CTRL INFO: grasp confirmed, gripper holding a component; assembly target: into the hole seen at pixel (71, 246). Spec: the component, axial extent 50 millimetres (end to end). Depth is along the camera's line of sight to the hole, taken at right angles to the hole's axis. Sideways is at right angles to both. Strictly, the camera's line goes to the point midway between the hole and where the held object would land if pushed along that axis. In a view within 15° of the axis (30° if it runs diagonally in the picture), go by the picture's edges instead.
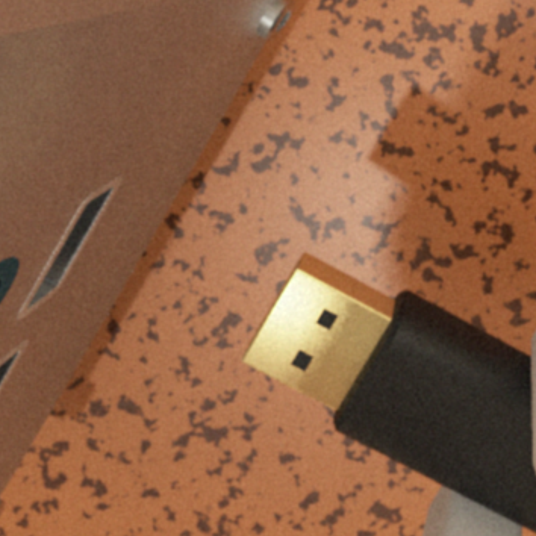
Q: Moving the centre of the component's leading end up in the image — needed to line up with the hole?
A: No
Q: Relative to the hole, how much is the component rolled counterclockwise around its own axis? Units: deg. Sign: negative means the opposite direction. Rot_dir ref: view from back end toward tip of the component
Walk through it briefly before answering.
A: Across its tip, its midline runs from [245, 350] to [300, 258]
Matched to the hole, that would run from [245, 349] to [300, 259]
So it's rolled about 1° clockwise
Final answer: -1
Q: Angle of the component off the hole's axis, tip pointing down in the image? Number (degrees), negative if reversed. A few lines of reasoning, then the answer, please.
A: Tip at [272, 304]
30 mm back along its center line: [506, 428]
If it were straight, that would be at [506, 443]
The difference has a component of 14.0 px up in the image
At about 10.12 px/mm, that's 14.0 / 10.12 = 1.4 mm
Its back end leans asin(1.4 / 30) = 3° that way, so its tip points down in the image
Final answer: +3
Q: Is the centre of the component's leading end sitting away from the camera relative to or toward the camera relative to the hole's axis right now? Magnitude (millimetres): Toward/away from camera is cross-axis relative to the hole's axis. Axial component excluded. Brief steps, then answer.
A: Tip at [272, 304], hole at [71, 246]
Gap along the axis ≈ 19.9 mm
Pushed straight in, it lands at [117, 212]
Its miss has a component of 15.7 px away from the camera
Scale that way ≈ 2.38 px/mm
Offset = 15.7 / 2.38 = 6.6 mm
Final answer: Away, 6.6 mm
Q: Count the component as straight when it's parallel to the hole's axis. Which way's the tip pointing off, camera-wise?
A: Toward the camera.
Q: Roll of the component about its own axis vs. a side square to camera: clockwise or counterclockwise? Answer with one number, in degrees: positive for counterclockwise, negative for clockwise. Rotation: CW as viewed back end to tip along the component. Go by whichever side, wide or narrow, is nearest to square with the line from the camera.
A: +30
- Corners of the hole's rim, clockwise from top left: [87, 202], [115, 185], [56, 286], [24, 310]
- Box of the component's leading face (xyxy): [239, 249, 304, 362]
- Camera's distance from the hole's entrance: 9.5 cm
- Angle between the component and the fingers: 95 degrees
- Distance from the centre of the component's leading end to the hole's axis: 8.1 mm
